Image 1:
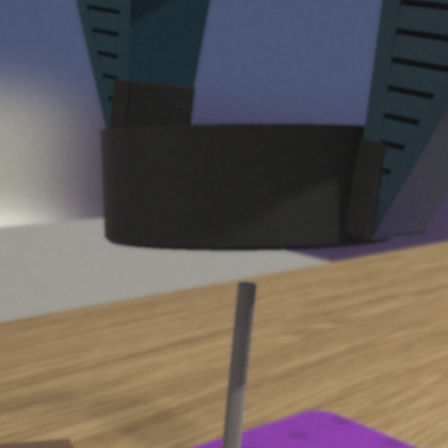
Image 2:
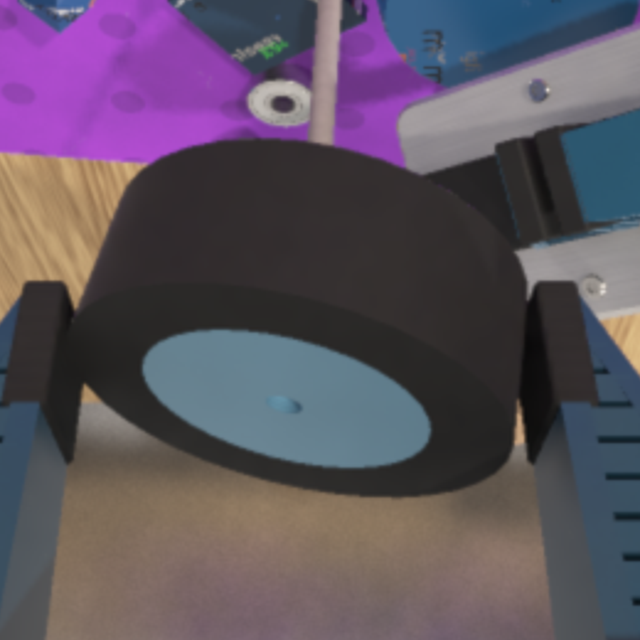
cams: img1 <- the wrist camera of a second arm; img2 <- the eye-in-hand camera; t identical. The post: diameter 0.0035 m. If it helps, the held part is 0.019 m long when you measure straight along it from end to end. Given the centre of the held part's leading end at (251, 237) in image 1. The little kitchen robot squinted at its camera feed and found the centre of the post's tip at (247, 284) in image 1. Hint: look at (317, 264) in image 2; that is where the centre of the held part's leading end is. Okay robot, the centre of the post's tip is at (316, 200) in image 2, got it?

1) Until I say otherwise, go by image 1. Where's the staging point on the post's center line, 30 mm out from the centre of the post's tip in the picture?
(263, 119)
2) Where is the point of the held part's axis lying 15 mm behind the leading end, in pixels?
(250, 153)
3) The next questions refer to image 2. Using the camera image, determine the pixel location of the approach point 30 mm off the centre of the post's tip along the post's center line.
(301, 421)
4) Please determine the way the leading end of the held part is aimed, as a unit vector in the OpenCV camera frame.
[0.22, -0.75, 0.63]
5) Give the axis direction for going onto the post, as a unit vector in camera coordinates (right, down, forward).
[0.07, -0.76, 0.64]
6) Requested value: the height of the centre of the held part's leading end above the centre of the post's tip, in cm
0.89 cm
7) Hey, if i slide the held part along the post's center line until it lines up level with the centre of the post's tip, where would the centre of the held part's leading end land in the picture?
(321, 205)
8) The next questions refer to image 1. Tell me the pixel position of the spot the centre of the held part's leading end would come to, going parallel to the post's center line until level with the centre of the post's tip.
(246, 285)
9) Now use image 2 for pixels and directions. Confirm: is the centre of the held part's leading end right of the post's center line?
Yes
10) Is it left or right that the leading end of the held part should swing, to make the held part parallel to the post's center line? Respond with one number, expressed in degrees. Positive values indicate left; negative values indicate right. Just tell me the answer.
9
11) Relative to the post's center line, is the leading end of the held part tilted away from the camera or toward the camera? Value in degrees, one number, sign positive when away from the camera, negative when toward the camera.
0
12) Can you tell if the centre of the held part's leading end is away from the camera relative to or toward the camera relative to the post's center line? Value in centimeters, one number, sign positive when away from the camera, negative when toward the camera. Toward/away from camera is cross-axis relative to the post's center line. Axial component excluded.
0.10
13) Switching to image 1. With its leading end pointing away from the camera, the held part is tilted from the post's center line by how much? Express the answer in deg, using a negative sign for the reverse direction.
-6
